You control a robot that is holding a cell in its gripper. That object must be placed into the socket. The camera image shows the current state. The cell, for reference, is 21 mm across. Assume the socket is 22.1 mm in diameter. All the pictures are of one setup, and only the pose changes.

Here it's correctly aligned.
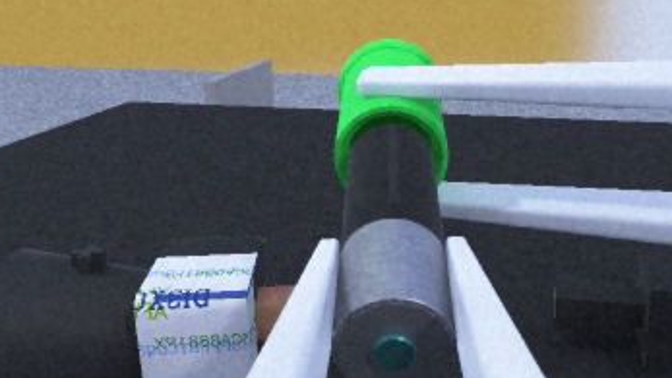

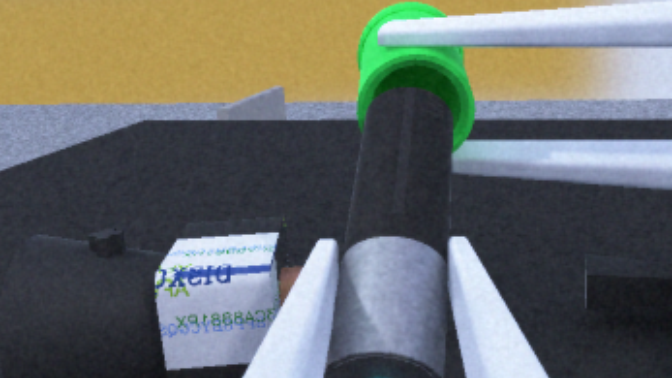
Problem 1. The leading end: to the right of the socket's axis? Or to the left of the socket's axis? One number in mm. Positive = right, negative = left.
-1.8
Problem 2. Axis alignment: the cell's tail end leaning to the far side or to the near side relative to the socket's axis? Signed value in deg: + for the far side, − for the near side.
19
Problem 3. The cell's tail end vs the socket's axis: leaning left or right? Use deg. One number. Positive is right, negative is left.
-7
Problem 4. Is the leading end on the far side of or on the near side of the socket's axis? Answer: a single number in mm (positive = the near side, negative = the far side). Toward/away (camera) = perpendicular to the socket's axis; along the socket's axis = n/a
-0.8
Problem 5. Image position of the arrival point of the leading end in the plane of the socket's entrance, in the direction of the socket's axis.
[409, 115]
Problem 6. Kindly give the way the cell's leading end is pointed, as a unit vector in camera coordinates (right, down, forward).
[0.06, -0.70, 0.71]

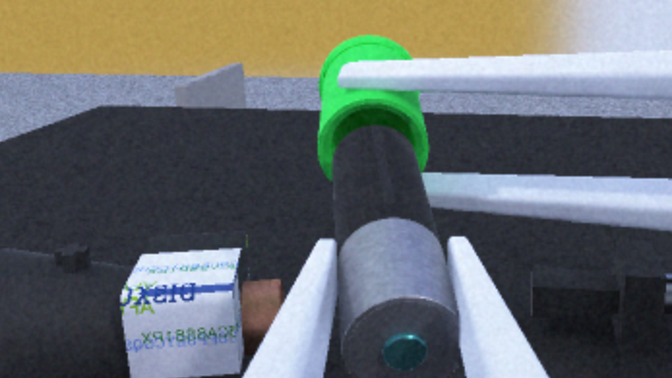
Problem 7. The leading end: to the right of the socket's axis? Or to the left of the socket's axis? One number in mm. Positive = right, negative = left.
0.0
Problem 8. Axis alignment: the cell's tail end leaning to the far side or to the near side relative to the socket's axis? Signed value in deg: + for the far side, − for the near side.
0
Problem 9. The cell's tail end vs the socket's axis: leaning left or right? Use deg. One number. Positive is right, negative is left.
3
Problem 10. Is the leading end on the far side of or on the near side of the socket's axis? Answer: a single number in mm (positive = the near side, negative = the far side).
0.3
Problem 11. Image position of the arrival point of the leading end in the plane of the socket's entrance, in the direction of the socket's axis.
[373, 149]
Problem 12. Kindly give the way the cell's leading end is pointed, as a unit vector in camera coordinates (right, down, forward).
[-0.12, -0.45, 0.88]

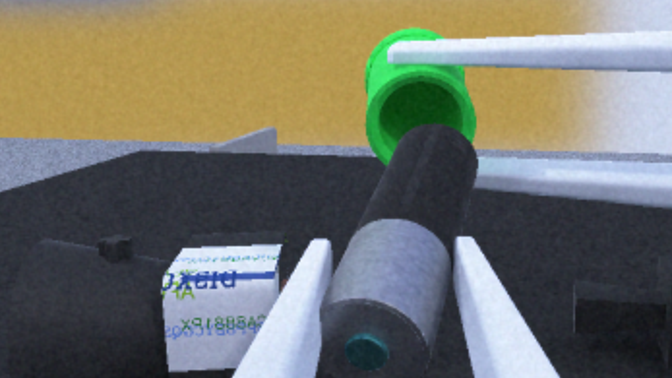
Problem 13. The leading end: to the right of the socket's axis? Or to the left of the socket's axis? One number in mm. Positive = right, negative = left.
2.4
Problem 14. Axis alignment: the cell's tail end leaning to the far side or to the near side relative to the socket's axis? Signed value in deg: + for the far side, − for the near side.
4
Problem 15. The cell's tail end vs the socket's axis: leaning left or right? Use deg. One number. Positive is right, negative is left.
-14
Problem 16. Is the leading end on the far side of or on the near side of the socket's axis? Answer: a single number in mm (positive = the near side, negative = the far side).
-6.4
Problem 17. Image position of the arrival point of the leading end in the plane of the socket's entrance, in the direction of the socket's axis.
[433, 146]
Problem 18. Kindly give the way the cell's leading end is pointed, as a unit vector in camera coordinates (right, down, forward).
[0.19, -0.46, 0.87]

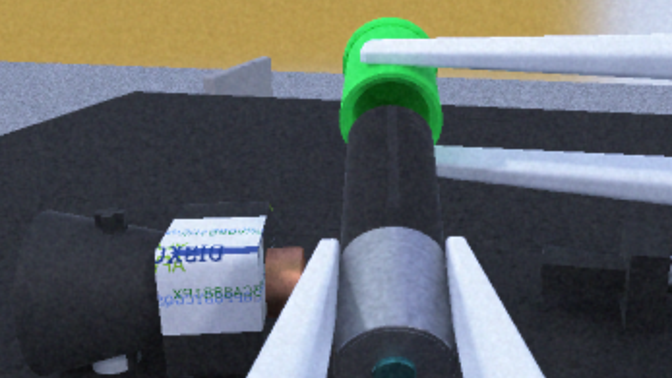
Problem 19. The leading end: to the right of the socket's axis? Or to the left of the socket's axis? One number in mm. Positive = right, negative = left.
-0.2
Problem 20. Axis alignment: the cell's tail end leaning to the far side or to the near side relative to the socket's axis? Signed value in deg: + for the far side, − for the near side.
8
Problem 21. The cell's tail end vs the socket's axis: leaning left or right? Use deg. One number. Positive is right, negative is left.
0
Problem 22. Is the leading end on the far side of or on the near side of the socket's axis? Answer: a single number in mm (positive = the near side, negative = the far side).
5.7
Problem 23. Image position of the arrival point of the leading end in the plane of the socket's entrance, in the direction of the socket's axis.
[389, 102]
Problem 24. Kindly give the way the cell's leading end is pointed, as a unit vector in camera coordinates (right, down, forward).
[-0.04, -0.58, 0.81]

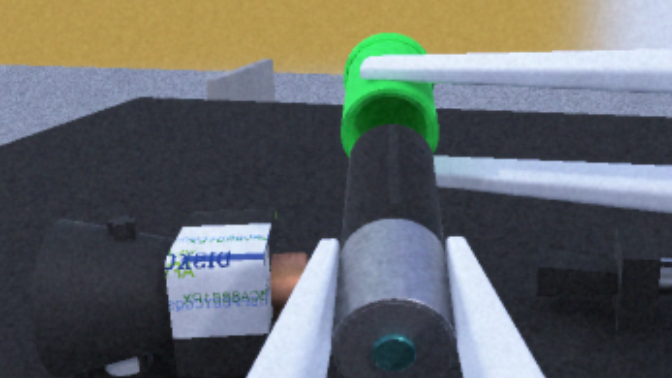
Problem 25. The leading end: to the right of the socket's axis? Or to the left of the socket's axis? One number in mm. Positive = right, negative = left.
0.3
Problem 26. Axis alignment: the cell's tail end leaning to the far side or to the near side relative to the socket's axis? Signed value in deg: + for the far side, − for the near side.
0
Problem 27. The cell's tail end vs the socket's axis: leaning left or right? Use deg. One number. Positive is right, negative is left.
0
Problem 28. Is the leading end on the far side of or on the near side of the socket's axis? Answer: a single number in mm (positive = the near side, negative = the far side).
7.4
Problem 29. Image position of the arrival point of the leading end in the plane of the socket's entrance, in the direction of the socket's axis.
[390, 110]
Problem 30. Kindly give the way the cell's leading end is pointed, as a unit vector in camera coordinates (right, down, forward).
[-0.04, -0.46, 0.89]

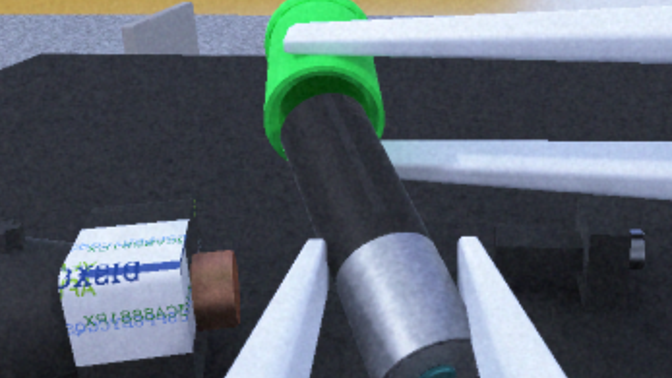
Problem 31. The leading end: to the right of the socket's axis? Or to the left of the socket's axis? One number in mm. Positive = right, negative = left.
-0.4
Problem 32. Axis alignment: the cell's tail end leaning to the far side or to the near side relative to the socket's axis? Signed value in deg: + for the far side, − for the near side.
12
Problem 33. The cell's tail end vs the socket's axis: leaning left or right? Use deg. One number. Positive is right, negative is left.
14
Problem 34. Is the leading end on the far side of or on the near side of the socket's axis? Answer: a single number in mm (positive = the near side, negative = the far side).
-0.3
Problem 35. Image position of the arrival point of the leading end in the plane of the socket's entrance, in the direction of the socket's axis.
[323, 122]
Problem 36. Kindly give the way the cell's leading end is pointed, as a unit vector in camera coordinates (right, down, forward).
[-0.36, -0.65, 0.67]

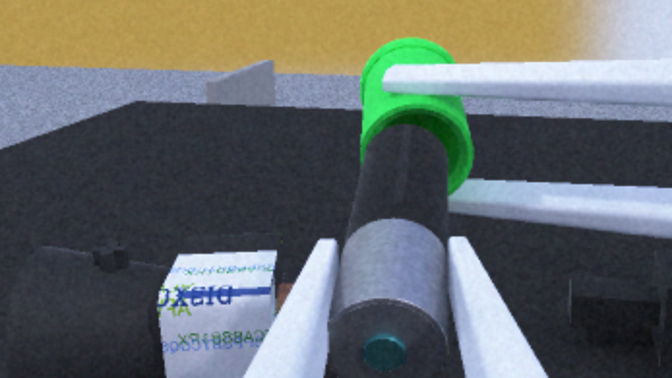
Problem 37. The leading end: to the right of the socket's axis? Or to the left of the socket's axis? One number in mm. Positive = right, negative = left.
-2.8
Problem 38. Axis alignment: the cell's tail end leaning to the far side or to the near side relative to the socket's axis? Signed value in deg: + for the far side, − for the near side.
0
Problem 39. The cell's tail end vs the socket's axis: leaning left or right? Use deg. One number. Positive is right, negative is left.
-4
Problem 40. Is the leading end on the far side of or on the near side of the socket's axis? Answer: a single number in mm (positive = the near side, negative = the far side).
0.2
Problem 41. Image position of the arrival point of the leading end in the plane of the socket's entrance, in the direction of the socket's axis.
[405, 156]
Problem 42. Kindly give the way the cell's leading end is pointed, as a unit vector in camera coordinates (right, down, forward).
[0.04, -0.46, 0.89]
